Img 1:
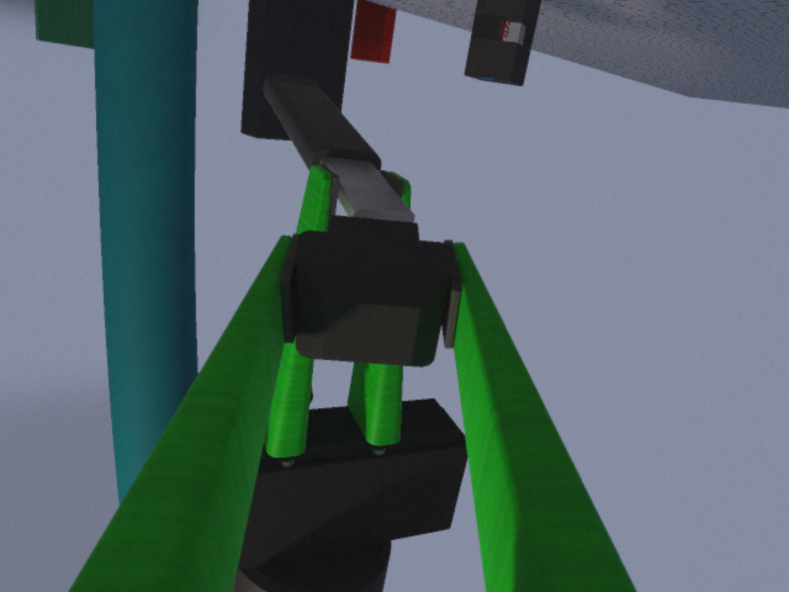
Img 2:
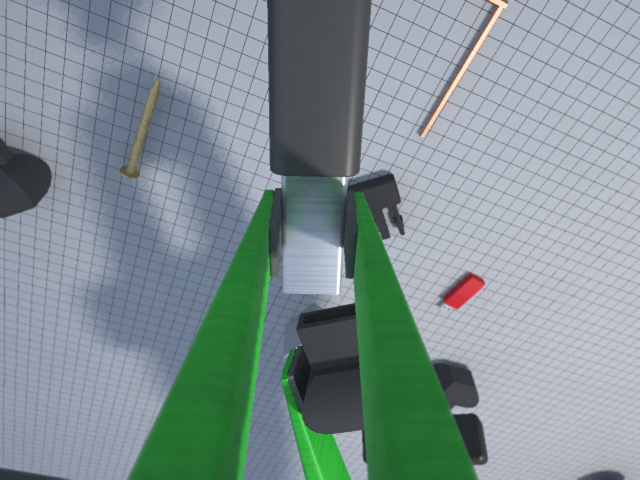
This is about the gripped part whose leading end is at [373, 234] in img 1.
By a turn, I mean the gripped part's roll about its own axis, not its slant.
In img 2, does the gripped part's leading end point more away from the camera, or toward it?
Toward
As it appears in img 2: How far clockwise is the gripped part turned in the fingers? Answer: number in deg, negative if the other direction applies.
-3
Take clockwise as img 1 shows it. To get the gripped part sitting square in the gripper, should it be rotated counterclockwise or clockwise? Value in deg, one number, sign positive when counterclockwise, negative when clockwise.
3
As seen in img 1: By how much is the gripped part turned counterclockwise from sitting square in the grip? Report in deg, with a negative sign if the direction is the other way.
-3
